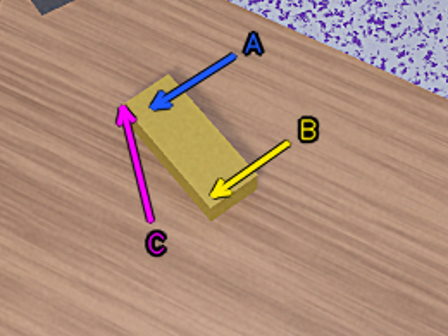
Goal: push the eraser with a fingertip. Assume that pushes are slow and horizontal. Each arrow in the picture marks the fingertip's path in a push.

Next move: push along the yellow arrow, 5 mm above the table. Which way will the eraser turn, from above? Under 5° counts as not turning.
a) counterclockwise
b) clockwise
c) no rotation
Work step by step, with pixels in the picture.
The push goes from [287, 143] to [213, 194].
In the picture, it goes mostly left.
The center of mass is at [189, 146].
The push's line passes below the center of mass.
Pushing left, below the center of mass, turns it clockwise.
Answer: b
